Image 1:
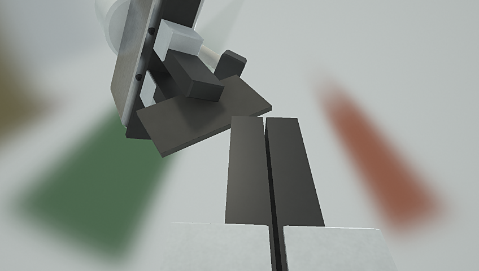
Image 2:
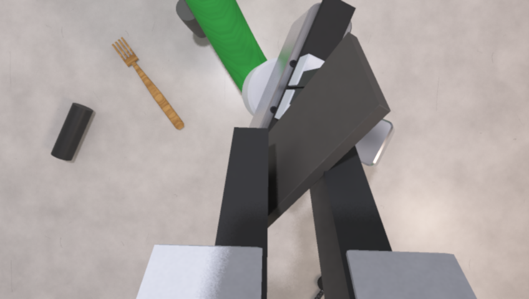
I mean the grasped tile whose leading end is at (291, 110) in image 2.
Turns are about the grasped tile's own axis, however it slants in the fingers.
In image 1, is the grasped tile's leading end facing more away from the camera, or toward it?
Toward

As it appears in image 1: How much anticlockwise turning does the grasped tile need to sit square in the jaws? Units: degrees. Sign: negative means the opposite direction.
-29

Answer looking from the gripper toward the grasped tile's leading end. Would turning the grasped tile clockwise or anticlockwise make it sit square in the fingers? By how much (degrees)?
Anticlockwise, 29°
